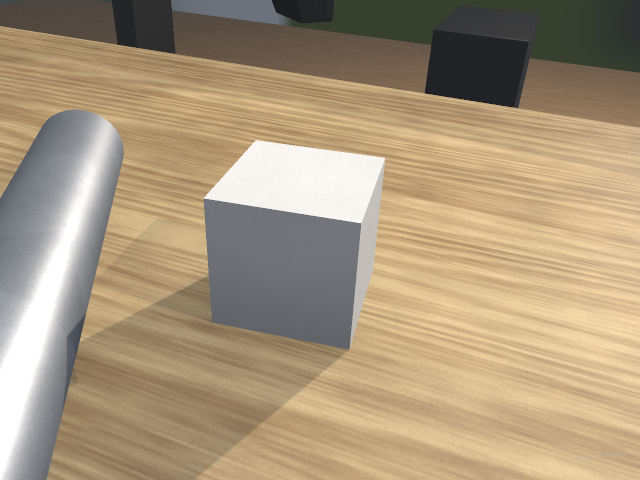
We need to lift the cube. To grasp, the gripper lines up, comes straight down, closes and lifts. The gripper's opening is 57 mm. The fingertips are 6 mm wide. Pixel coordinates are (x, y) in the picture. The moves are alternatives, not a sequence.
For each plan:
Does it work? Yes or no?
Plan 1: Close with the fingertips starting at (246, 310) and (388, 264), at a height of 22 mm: No
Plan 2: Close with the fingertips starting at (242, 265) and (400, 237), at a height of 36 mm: No
